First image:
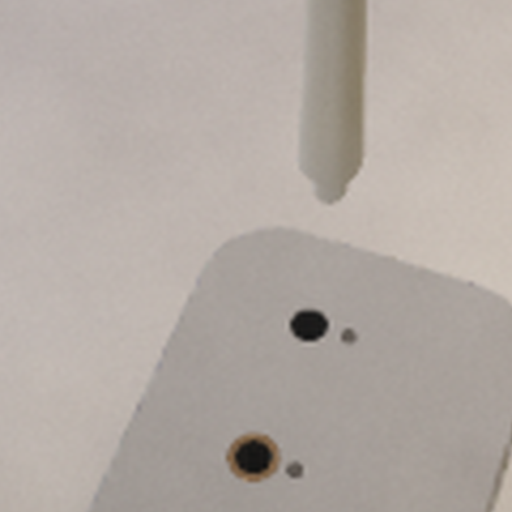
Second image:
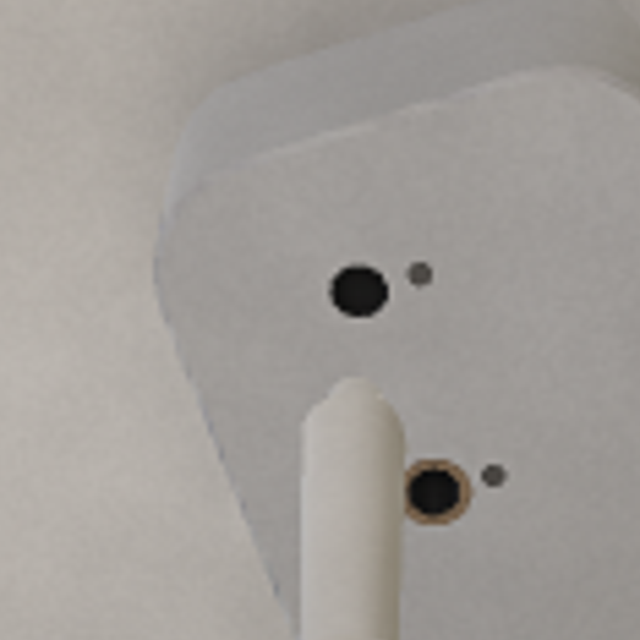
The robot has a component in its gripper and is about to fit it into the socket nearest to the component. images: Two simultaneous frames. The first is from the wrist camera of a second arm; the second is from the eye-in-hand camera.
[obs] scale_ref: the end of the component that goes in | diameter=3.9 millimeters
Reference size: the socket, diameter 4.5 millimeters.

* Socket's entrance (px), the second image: (358, 291)
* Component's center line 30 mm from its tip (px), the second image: (349, 621)
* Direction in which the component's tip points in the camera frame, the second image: [-0.03, -0.36, 0.93]
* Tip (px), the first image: (329, 190)
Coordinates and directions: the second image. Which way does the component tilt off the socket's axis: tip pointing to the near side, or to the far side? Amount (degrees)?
0°
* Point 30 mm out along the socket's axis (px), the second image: (354, 468)
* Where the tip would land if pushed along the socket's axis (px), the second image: (359, 255)
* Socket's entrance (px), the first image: (309, 325)
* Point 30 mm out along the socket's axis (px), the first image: (311, 185)
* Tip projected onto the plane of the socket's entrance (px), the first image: (325, 308)
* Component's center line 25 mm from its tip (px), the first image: (334, 42)
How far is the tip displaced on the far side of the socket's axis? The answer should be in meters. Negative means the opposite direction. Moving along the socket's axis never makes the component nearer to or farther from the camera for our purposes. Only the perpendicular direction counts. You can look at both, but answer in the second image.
-0.003
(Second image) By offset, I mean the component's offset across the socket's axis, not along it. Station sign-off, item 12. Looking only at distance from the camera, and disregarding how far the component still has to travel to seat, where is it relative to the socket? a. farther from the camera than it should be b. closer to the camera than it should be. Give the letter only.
b
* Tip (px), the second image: (355, 400)
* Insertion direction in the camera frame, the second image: [-0.03, -0.36, 0.93]
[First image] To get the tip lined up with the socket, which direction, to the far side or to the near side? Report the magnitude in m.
Near side, 0.002 m
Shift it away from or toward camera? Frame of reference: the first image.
Toward
